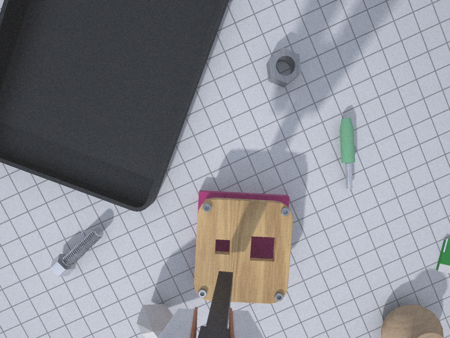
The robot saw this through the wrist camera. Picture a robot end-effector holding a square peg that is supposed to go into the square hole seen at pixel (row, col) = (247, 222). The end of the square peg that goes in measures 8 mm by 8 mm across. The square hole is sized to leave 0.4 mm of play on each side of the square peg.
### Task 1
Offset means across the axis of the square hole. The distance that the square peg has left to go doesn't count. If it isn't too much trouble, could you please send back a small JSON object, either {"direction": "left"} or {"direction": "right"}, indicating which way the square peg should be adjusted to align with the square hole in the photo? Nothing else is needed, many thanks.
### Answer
{"direction": "left"}

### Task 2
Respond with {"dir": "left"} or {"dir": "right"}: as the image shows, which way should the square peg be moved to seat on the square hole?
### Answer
{"dir": "left"}

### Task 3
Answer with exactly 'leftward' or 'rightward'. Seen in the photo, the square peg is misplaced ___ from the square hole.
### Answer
rightward

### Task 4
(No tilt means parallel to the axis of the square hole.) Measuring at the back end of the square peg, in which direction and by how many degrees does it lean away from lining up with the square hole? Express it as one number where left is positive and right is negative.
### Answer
+6°

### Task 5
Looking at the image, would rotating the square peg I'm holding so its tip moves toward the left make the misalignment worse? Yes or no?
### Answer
No

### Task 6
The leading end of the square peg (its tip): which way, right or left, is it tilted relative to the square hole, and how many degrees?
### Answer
Right, 6°

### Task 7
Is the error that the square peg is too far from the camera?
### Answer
Yes

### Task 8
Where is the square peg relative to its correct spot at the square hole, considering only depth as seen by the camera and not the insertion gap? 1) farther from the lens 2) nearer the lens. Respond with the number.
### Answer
1

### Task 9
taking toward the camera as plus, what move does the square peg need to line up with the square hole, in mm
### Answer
+14.0 mm
